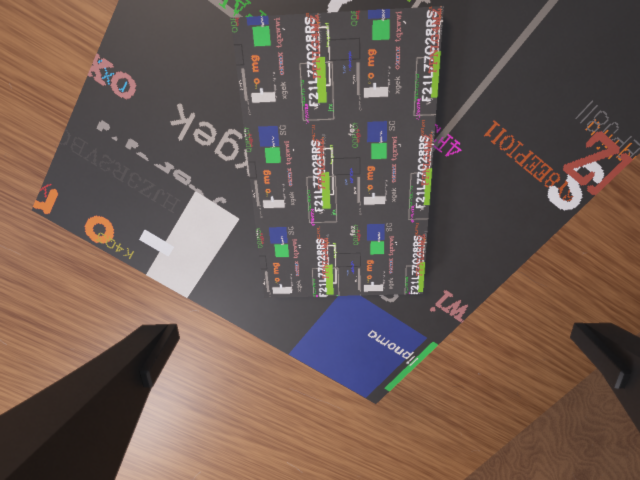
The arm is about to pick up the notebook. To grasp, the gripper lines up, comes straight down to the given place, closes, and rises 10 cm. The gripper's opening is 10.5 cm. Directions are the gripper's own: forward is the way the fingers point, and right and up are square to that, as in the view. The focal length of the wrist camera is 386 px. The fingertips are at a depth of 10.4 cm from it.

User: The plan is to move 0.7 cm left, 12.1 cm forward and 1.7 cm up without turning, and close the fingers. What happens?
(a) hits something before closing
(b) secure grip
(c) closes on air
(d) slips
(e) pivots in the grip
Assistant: b
